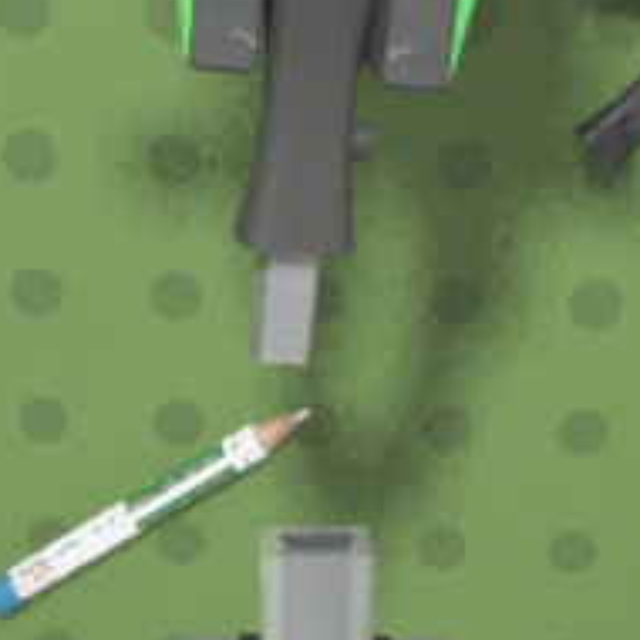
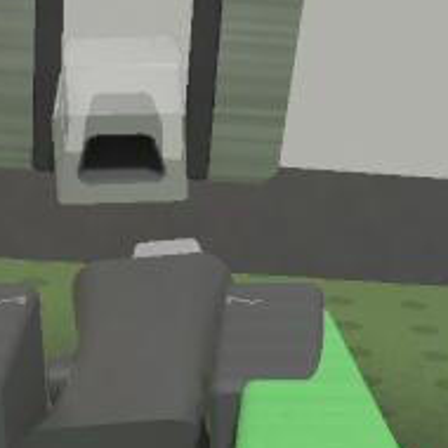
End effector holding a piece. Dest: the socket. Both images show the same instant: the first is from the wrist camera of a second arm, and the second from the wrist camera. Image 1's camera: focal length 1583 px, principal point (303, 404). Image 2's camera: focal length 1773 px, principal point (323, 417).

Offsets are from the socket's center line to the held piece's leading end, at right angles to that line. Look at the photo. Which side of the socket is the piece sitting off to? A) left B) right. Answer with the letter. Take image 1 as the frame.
A
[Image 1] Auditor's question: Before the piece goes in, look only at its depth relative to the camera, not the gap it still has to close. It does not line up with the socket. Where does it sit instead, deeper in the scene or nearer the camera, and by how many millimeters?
Deeper in the scene, 1 mm
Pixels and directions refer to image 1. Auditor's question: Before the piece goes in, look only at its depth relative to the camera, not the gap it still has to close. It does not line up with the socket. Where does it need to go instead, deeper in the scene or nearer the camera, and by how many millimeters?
Nearer the camera, 1 mm
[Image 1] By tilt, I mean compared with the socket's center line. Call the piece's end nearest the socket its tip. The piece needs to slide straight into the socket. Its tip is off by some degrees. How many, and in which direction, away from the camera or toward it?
3 degrees, away from the camera.
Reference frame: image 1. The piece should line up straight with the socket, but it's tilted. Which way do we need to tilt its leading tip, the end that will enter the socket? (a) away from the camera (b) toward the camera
b
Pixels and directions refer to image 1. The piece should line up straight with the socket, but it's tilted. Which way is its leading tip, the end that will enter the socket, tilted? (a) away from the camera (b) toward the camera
a
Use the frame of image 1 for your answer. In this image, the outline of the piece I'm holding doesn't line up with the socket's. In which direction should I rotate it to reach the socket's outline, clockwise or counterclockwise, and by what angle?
Clockwise, 5°.
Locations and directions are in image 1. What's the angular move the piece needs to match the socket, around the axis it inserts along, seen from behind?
5 degrees clockwise
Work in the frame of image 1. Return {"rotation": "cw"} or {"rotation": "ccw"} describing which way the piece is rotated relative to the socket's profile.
{"rotation": "ccw"}
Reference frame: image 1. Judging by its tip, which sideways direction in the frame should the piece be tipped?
Right
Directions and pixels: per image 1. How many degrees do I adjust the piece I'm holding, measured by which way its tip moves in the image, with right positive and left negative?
5°
